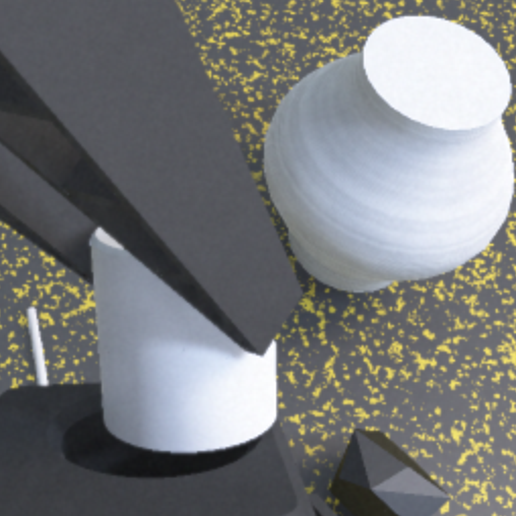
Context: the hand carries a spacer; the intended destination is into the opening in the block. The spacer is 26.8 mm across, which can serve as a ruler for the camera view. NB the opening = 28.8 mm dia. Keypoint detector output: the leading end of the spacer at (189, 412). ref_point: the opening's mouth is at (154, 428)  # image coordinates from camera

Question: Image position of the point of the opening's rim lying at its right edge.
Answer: (249, 427)

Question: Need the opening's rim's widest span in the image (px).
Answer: 189

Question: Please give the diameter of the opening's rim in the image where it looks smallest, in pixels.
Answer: 80

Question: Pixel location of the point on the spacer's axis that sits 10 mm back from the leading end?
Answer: (186, 353)

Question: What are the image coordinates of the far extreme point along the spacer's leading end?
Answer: (188, 379)

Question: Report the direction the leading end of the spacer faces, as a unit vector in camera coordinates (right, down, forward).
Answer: [0.06, 0.95, 0.30]

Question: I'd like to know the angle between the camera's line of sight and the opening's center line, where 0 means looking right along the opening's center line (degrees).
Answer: 65.2

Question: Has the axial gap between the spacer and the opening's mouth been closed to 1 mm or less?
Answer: Yes

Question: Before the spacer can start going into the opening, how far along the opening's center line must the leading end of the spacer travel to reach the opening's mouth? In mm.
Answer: 0.6 mm

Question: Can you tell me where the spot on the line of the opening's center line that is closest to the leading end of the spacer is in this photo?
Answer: (154, 424)

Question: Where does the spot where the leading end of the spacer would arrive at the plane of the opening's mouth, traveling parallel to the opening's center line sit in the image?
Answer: (189, 416)

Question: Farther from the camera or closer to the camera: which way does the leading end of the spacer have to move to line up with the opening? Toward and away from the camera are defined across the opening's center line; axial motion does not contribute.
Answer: Closer

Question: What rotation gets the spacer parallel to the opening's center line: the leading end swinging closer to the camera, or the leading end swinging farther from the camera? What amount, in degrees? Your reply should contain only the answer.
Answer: 0.6° closer

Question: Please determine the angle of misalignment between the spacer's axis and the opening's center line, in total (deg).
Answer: 2.1
